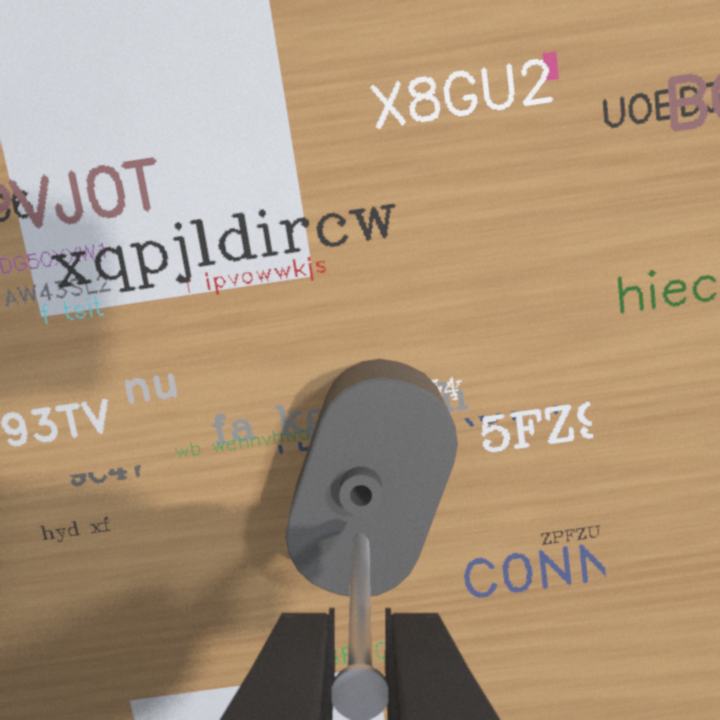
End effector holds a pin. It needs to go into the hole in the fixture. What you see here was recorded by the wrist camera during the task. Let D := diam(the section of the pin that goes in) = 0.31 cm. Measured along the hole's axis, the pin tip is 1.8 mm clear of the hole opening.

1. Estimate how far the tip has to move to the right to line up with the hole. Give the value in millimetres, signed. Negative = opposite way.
0
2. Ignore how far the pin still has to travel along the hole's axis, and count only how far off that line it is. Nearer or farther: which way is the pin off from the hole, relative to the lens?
Farther
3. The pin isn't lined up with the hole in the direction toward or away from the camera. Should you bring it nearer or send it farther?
Nearer
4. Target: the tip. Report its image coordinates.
(359, 531)
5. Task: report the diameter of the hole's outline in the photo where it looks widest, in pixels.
22 px
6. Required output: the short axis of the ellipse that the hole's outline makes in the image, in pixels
21 px
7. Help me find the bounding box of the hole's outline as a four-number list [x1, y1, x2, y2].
[349, 484, 372, 506]
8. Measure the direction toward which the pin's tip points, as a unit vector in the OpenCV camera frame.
[0.00, -0.19, 0.98]
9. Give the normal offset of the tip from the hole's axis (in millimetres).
6 mm
